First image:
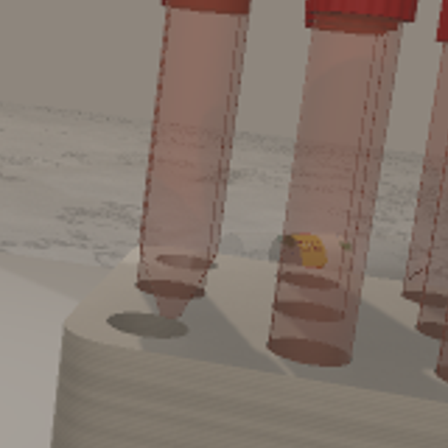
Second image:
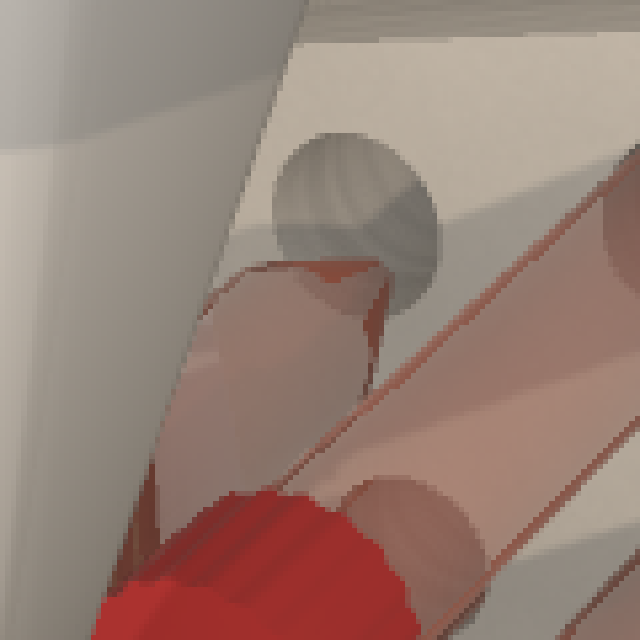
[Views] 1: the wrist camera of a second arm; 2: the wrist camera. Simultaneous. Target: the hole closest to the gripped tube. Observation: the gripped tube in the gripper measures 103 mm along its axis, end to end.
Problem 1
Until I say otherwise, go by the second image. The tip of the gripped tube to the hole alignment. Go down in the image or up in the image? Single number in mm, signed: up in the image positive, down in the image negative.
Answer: 3
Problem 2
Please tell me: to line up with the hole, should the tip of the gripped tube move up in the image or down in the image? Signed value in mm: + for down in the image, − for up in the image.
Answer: -3
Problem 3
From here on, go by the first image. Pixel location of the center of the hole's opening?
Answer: (148, 324)
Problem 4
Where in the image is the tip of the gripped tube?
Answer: (169, 315)
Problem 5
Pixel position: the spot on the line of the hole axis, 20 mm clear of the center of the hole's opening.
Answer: (164, 193)
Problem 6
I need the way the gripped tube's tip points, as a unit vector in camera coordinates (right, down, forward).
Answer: [-0.11, 0.98, 0.15]
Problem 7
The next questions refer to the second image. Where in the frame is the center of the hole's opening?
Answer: (355, 227)
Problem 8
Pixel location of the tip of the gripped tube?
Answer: (373, 279)
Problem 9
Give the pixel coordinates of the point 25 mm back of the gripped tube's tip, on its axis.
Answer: (169, 458)
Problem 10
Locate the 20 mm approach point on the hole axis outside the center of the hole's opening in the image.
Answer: (194, 364)
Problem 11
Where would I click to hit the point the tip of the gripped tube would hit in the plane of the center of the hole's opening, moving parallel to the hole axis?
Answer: (384, 270)
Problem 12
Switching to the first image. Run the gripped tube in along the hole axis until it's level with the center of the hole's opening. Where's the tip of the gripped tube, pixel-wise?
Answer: (168, 325)
